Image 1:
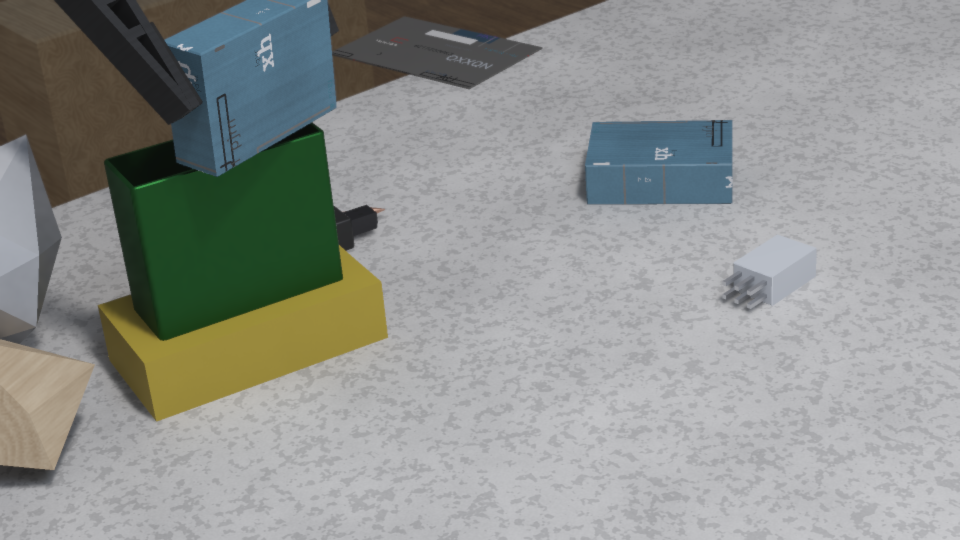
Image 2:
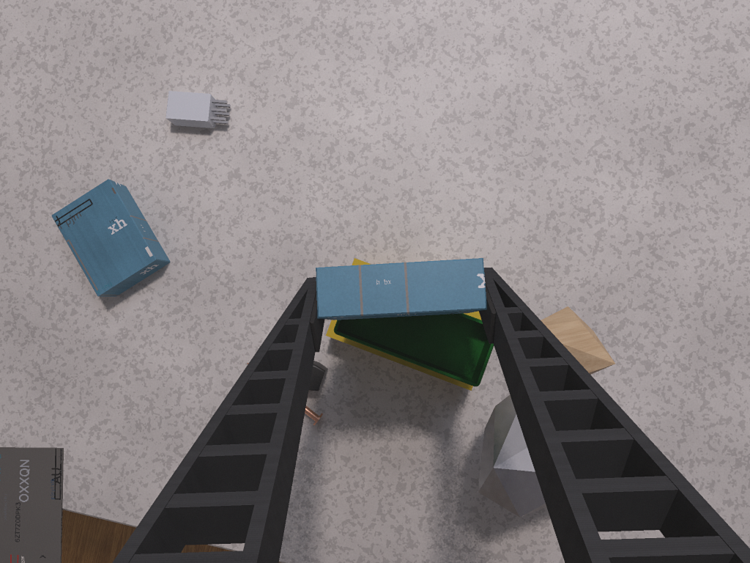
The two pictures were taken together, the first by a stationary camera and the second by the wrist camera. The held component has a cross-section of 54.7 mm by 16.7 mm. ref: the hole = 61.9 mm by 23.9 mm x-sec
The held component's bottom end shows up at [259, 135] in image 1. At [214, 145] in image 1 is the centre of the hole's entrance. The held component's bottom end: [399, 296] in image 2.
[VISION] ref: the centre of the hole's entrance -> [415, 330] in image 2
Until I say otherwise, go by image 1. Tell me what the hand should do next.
Tilt the held component's back end 3 degrees away from the camera, pivoting on its leading end. Twist it 23 degrees clockwise, as seen from its back end. Shift the held component 14.1 mm left and 6.5 mm away from the camera. Then push it straight in.
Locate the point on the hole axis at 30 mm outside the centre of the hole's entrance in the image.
[199, 55]
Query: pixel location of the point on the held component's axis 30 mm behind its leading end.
[248, 46]
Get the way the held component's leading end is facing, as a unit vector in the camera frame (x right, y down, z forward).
[0.03, 0.85, 0.52]
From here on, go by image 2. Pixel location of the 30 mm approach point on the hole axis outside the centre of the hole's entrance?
[418, 335]
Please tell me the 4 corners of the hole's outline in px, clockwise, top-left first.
[356, 277], [496, 329], [476, 383], [336, 331]
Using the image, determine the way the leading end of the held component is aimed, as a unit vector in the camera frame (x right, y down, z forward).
[0.05, 0.10, 0.99]
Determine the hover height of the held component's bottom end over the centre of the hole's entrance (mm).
3.9 mm
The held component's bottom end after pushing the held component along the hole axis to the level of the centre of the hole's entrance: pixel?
[399, 296]
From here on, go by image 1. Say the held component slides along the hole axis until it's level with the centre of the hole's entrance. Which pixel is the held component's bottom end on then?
[260, 147]
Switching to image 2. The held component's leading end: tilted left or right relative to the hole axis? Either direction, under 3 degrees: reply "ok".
ok
